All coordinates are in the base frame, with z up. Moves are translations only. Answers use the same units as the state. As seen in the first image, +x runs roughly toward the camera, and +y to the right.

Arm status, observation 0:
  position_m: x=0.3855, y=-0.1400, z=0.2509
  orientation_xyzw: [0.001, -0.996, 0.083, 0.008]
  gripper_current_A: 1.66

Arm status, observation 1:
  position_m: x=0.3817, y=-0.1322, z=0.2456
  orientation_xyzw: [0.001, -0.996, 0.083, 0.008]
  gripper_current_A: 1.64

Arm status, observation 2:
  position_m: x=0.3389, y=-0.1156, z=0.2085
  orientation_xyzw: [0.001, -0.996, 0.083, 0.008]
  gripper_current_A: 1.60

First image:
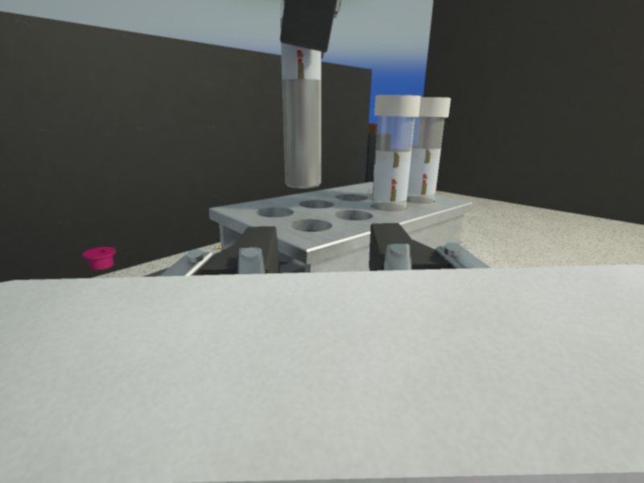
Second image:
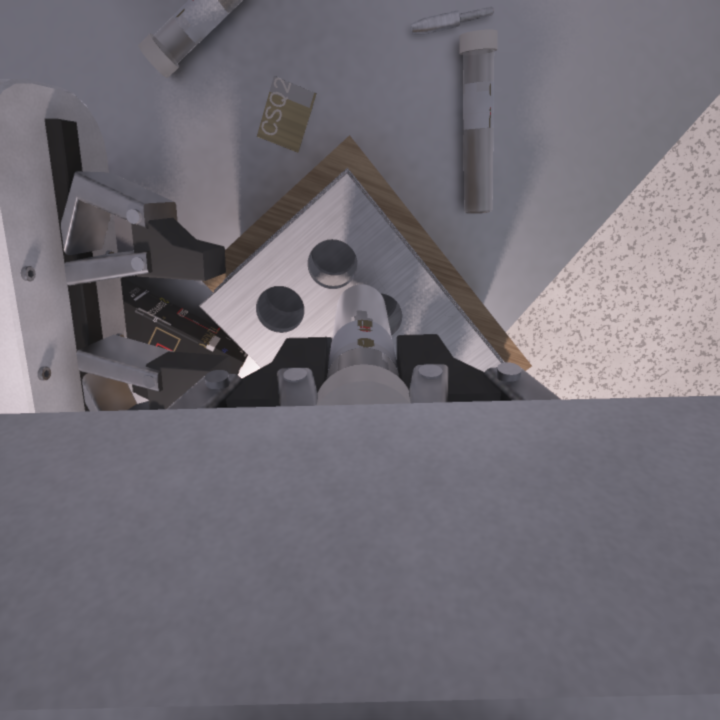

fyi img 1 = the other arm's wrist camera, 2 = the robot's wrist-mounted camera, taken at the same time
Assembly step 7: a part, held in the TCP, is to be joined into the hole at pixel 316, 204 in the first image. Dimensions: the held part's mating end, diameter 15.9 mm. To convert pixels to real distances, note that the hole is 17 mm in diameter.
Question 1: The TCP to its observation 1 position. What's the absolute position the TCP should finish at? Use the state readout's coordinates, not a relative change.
x=0.3817, y=-0.1322, z=0.2456
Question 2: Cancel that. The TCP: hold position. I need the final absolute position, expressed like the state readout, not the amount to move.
x=0.3389, y=-0.1156, z=0.2085
